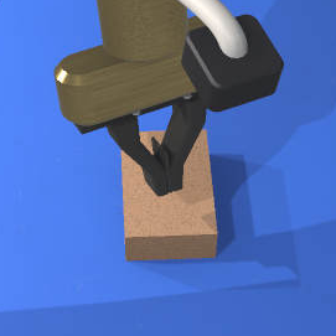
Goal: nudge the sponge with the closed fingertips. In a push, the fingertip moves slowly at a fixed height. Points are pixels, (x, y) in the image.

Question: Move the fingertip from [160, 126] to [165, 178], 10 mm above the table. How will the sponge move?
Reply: It slides along with almost no turn.

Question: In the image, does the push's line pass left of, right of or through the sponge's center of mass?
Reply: Through it

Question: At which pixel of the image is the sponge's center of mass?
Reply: [167, 193]
